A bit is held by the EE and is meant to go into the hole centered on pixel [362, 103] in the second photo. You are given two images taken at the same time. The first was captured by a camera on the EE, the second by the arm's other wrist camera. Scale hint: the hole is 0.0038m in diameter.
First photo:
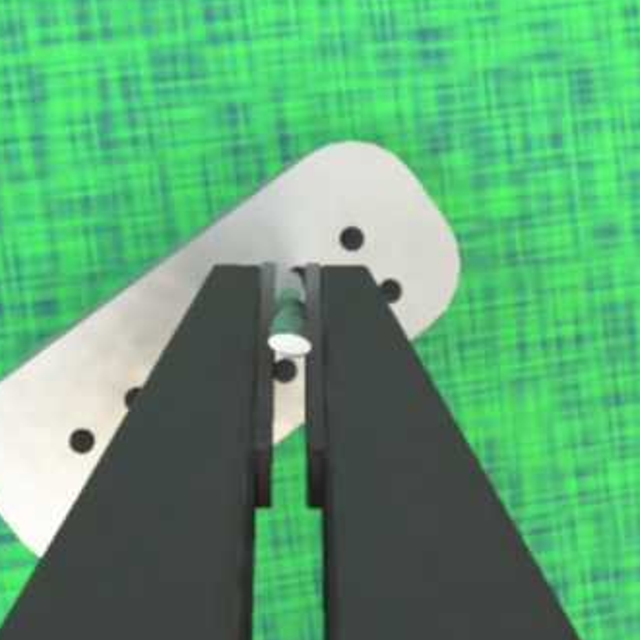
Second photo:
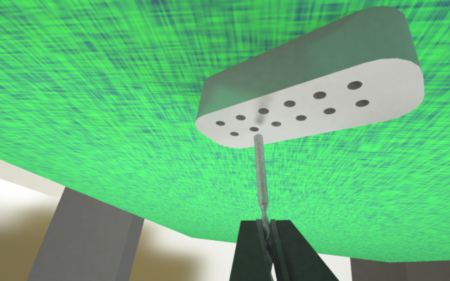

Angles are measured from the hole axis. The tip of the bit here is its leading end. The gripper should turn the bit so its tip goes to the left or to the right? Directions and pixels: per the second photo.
So the tip goes to the right.

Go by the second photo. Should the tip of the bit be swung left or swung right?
It should be swung right.

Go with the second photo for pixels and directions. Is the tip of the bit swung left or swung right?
It's swung left.

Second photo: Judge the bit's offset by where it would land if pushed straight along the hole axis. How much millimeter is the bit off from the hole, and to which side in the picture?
34.4 mm to the left

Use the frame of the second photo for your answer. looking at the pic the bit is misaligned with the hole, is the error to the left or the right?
to the left

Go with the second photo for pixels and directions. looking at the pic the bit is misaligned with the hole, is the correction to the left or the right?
to the right

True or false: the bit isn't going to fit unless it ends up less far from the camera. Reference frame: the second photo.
True

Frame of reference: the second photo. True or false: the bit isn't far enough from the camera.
False

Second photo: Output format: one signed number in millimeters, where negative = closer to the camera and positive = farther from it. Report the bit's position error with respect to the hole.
13.6
